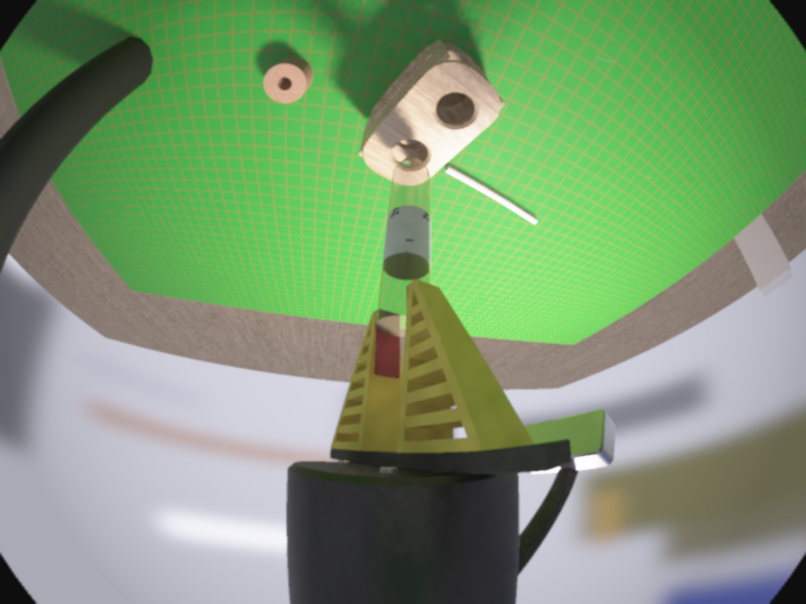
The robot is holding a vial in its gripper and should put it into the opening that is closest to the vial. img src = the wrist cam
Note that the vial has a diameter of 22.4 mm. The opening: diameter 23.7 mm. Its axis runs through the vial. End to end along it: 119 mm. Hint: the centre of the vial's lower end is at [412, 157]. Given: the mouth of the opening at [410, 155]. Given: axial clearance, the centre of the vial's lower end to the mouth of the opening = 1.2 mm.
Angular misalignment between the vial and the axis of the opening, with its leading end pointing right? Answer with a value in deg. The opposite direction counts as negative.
2.4
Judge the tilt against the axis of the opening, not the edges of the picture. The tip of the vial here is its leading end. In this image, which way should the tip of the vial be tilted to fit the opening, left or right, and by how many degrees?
Left, 2.4 degrees
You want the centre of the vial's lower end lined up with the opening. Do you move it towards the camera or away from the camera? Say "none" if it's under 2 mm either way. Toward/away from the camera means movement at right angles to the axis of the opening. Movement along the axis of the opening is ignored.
none
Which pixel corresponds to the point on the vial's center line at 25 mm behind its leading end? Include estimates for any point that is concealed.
[410, 179]
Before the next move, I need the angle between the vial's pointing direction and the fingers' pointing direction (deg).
2.9
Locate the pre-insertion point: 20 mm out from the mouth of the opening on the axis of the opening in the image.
[410, 172]
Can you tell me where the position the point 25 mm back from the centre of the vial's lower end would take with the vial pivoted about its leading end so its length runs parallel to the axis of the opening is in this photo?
[412, 179]
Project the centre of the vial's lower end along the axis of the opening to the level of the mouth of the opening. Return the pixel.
[412, 156]
